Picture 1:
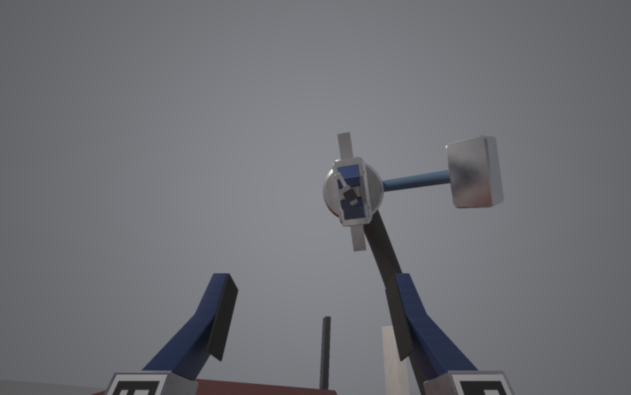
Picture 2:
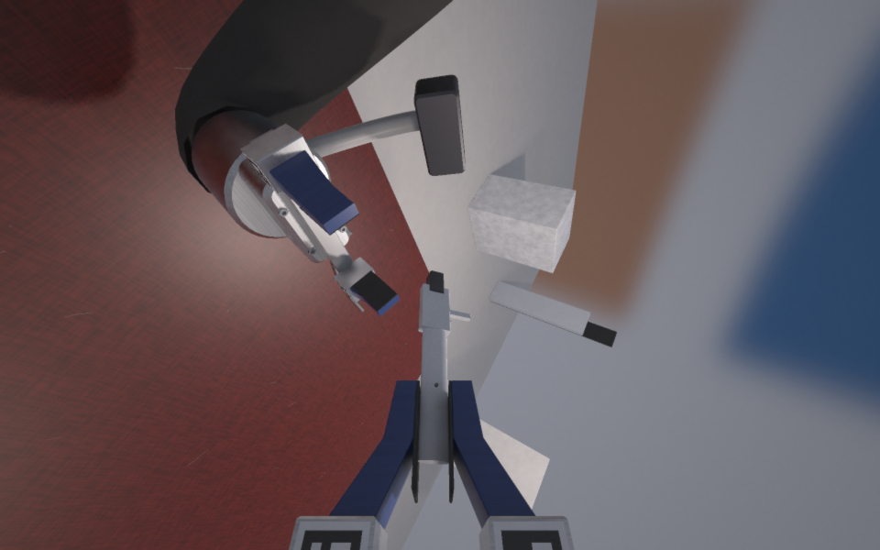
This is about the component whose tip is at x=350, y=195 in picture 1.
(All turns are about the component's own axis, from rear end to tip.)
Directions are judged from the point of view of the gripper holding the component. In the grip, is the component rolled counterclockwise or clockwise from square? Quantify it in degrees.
Clockwise, 20 degrees

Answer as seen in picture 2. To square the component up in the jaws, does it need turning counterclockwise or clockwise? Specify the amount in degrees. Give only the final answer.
Counterclockwise, 20 degrees

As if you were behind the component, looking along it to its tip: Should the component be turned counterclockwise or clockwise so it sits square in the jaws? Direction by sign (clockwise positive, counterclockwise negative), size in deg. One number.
-20
